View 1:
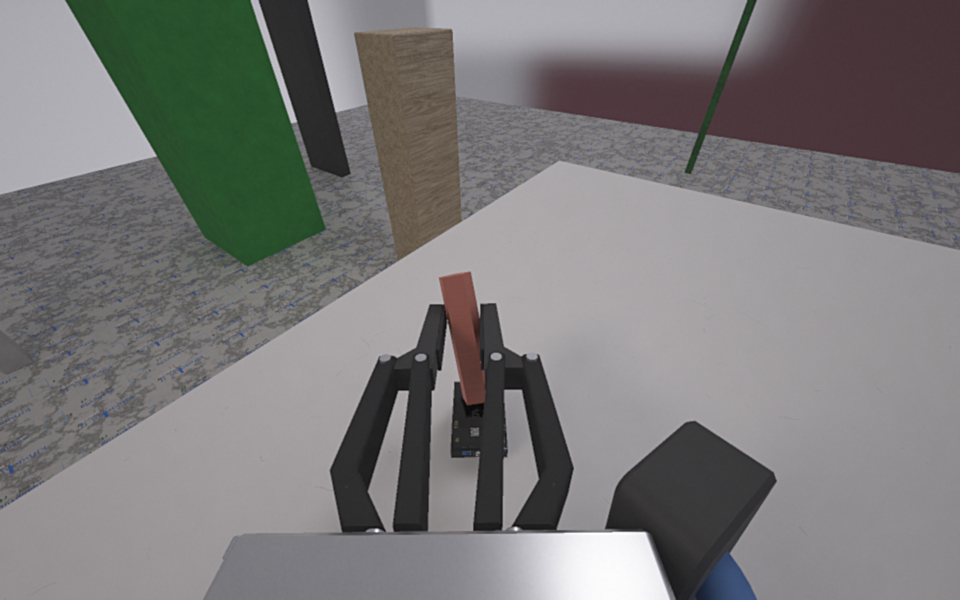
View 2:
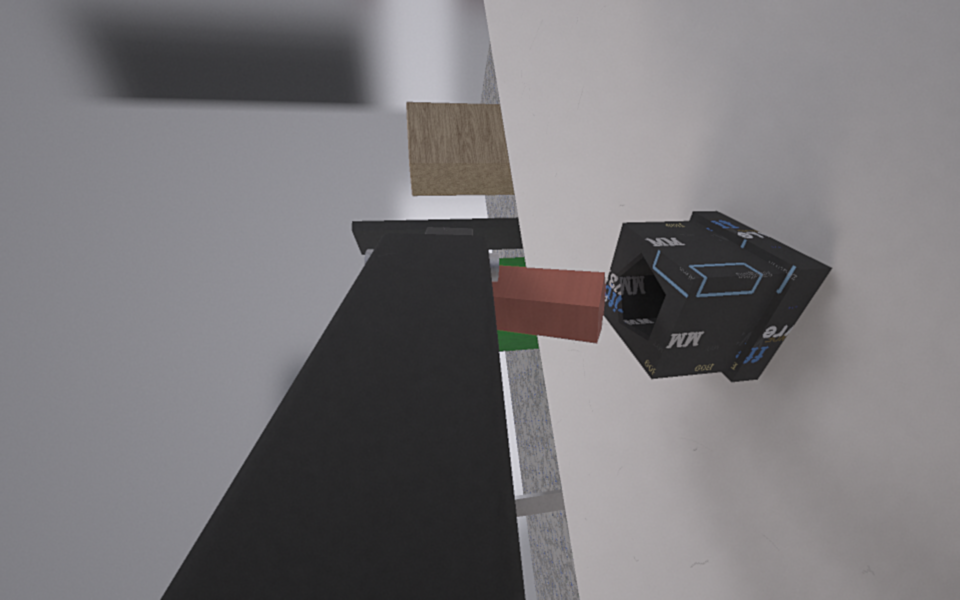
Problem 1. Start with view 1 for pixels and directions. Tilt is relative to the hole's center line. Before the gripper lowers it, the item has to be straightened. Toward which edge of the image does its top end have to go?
Right

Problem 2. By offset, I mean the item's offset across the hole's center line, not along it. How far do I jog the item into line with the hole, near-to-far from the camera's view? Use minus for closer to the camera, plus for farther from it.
+4 mm

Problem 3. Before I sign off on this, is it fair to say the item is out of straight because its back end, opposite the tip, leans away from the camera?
Yes

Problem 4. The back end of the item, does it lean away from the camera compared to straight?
Yes
